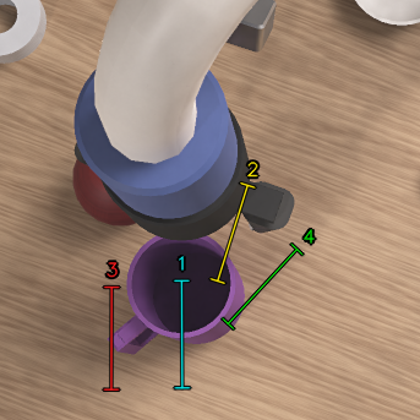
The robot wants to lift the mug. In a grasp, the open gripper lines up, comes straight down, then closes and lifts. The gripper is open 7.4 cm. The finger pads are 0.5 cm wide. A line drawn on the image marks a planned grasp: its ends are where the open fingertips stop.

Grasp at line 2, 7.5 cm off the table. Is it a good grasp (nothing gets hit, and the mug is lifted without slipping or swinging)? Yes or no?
Yes
